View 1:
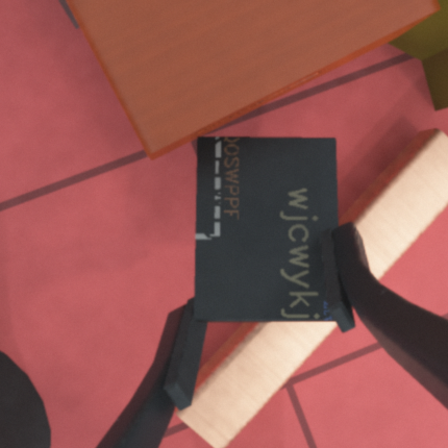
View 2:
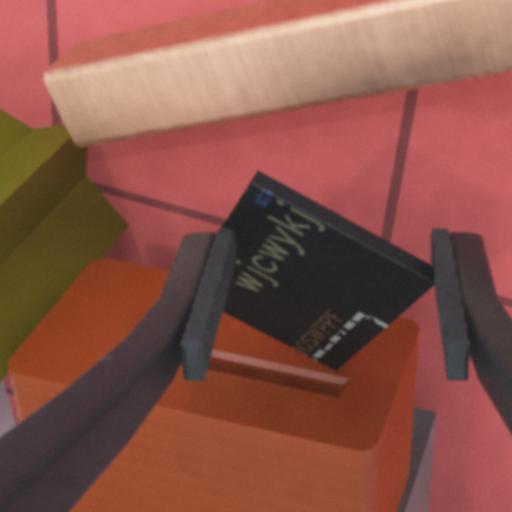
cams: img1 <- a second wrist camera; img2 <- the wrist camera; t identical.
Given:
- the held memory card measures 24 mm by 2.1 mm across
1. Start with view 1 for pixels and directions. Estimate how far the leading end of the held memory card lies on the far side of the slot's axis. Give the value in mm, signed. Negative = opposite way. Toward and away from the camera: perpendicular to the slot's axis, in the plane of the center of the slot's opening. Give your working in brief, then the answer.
View 1: leading end at [266, 138], slot at [253, 105]
View 2: leading end at [262, 325], slot at [256, 369]
Let g be the gap along the axis, d the offset away from view 1's camera, and s the offset to the right in view 1
s ≈ -0.6 mm
In view 1 it looks 6.1 mm out along the axis: 1.0 g + 0.04 d = 6.1
In view 2 it looks 5.9 mm out along the axis: 0.74 g + 0.65 d + 0.17 s = 5.9
Solving: g = 6.0 mm, d = 2.4 mm
Answer: 2.4

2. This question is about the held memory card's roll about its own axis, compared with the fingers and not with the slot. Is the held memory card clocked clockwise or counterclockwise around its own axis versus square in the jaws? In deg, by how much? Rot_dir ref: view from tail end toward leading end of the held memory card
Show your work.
Across its leading end, its midline runs from [197, 138] to [335, 139]
Square in the fingers, that would run from [203, 147] to [333, 130]
So it's rolled about 21° clockwise
Answer: 21 deg clockwise

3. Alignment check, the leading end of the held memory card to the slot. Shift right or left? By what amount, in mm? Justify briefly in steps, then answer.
Leading end at [266, 138], slot at [253, 105]
Gap along the axis ≈ 6.0 mm
Pushed straight in, it lands at [251, 107]
Its miss has a component of 3.3 px left
Scale that way ≈ 5.84 px/mm
Offset = 3.3 / 5.84 = 0.6 mm
Answer: 0.6 mm right

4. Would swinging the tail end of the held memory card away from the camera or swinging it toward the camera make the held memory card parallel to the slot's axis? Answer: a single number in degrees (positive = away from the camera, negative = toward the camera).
24

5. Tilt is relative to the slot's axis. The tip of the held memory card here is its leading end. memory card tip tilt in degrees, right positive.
24

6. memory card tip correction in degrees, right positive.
-24
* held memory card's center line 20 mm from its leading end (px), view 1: [267, 250]
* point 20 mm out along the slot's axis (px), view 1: [306, 210]
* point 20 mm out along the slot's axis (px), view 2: [251, 253]
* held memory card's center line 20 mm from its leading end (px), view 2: [312, 268]
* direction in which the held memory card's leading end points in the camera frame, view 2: [-0.38, 0.44, 0.81]
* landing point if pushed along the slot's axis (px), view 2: [263, 358]

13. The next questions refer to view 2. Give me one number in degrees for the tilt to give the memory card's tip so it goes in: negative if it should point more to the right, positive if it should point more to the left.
-18°

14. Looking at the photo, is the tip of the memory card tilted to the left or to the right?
To the left.
